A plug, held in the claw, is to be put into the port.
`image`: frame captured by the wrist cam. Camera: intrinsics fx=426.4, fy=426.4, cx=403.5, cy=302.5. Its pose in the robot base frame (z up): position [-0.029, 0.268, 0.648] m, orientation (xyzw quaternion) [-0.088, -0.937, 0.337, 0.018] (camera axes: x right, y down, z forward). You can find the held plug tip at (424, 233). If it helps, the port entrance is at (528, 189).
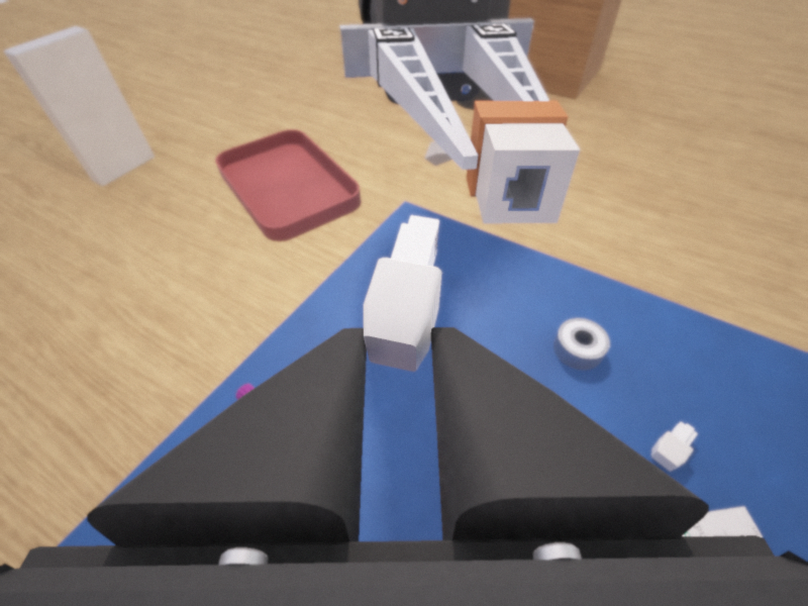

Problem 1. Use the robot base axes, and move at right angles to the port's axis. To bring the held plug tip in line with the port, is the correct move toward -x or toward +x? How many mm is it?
-x, 29.0 mm

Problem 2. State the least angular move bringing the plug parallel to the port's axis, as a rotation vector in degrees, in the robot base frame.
[13, -4, 15]

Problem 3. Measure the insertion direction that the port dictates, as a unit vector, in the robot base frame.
[-0.16, -0.98, -0.09]

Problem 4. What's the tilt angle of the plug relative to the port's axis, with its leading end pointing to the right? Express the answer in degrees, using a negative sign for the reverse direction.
18

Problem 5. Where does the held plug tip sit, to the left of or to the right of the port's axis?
left

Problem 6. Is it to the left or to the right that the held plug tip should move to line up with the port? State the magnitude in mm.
right, 28.0 mm

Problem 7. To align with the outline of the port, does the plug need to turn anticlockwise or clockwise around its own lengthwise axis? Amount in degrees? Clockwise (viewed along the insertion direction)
0°

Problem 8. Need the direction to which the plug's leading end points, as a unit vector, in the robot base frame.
[-0.40, -0.90, 0.15]

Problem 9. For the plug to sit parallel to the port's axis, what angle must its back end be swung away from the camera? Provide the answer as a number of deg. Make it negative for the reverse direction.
-9

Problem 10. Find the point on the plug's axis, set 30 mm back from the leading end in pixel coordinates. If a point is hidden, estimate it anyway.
(394, 342)

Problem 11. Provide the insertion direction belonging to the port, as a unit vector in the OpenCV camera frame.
[-0.01, -0.71, 0.70]

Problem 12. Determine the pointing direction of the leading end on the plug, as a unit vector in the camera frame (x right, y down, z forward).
[0.23, -0.84, 0.49]

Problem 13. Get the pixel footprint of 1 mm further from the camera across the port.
3.1

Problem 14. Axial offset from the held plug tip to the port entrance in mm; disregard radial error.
19.1 mm

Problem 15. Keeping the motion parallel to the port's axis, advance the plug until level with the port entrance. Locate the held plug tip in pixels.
(421, 191)
